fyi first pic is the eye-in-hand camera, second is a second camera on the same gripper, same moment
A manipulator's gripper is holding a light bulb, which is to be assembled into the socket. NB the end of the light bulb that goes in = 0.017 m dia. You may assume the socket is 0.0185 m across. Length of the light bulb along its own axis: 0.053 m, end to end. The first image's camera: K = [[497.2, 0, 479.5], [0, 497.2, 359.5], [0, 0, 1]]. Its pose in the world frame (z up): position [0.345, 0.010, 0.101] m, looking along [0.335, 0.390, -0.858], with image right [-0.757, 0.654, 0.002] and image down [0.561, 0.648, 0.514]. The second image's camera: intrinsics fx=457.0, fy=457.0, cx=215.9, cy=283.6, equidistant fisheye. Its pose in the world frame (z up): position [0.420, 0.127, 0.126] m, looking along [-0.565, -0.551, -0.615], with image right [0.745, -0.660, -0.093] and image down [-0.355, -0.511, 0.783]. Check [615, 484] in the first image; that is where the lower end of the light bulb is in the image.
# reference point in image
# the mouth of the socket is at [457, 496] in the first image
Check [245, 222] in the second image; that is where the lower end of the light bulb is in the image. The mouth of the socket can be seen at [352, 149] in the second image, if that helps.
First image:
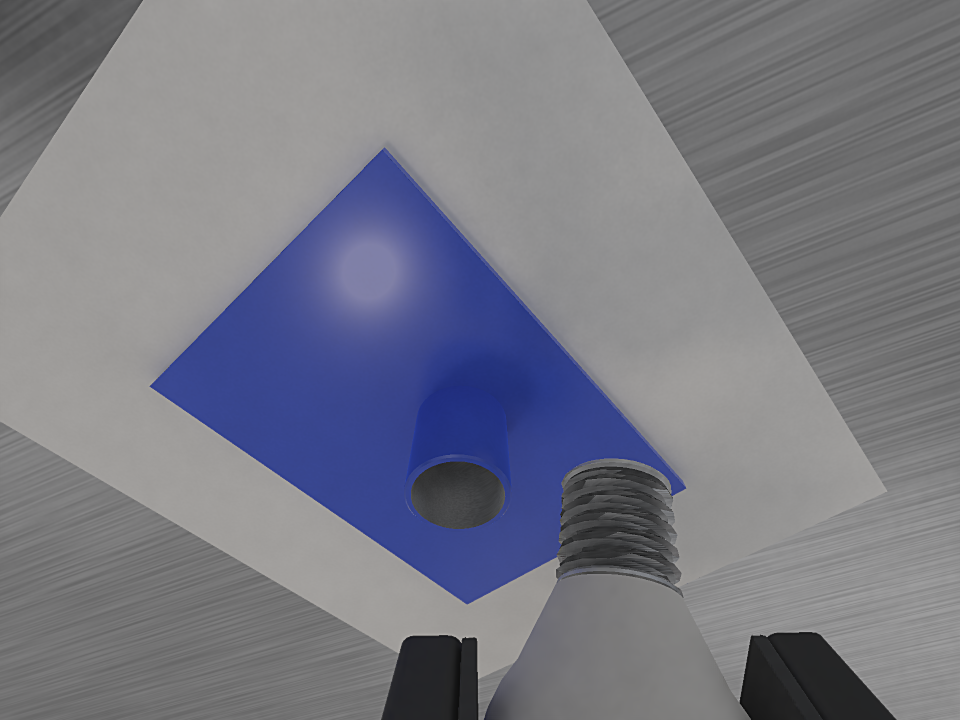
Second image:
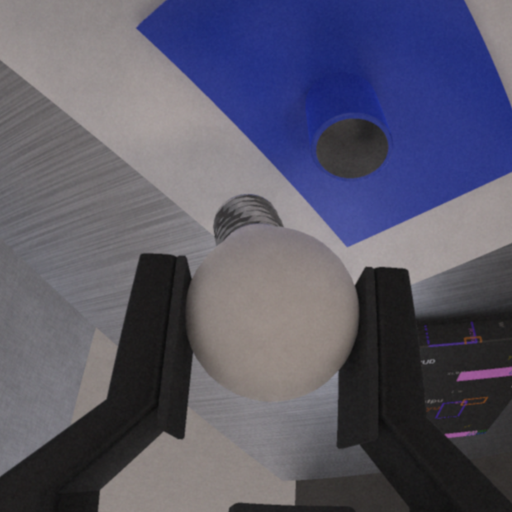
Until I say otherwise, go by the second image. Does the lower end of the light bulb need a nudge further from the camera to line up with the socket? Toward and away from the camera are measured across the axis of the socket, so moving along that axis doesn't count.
no
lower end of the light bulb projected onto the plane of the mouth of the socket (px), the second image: [248, 190]
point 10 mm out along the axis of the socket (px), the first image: [455, 538]
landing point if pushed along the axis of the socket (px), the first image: [598, 432]
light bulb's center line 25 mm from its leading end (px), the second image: [262, 278]
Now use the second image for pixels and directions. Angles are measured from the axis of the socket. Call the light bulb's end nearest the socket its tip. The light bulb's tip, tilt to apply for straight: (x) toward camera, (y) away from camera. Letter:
x
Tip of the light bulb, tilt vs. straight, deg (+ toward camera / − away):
-16°
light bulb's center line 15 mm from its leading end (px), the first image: [616, 582]
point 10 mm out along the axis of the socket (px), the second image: [357, 174]
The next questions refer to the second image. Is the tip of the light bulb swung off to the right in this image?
No.
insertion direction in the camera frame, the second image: [0.09, -0.78, 0.61]
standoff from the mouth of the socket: 12.8 mm
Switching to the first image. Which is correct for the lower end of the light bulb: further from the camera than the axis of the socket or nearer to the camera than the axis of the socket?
nearer
